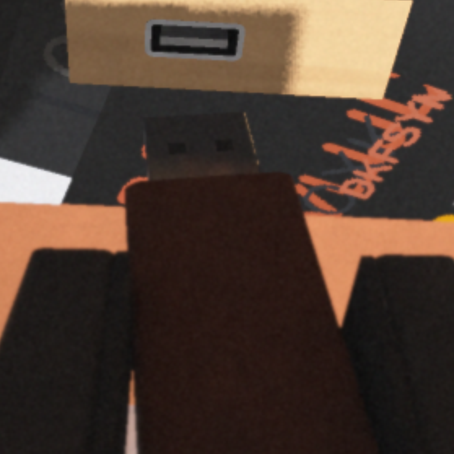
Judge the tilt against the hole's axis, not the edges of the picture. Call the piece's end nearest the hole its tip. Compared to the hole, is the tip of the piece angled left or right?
Left.
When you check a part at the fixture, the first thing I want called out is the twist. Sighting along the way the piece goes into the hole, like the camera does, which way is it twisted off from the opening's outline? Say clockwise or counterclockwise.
counterclockwise
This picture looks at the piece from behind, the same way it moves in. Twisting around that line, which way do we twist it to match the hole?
Clockwise.
